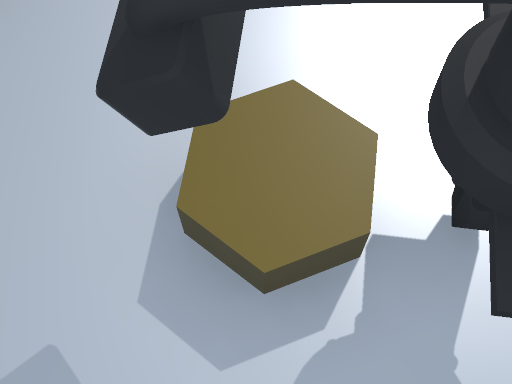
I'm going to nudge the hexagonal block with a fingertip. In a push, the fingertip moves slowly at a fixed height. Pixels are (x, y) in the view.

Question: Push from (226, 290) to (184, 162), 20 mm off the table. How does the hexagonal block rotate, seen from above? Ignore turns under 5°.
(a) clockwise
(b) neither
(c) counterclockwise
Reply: a
